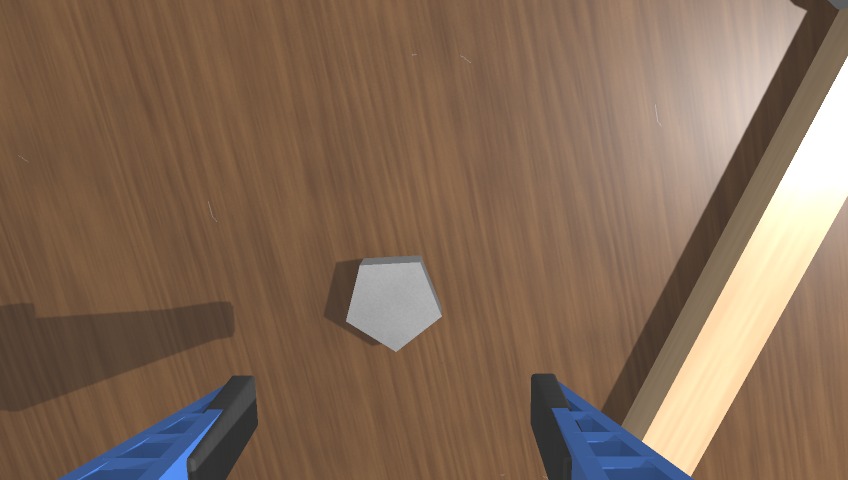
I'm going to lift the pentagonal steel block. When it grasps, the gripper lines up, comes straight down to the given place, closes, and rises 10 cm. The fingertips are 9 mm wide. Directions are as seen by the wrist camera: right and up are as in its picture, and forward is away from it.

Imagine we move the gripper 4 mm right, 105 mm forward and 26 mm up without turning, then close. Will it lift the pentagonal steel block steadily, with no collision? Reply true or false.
true
